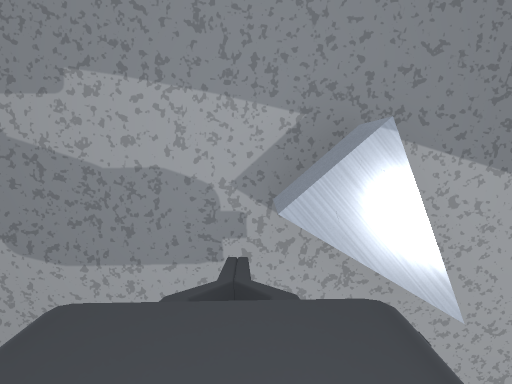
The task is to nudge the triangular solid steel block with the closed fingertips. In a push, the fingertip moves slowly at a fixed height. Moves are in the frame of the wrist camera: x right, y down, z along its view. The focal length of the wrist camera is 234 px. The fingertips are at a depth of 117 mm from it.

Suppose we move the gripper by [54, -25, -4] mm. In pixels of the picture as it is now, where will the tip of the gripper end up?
[349, 223]

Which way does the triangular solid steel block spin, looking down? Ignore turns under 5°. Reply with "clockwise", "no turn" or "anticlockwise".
clockwise

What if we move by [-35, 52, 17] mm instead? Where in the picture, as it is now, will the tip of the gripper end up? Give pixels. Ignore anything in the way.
[180, 354]

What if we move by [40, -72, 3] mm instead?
[316, 130]

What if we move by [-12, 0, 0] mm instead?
[213, 271]

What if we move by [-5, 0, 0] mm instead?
[227, 272]
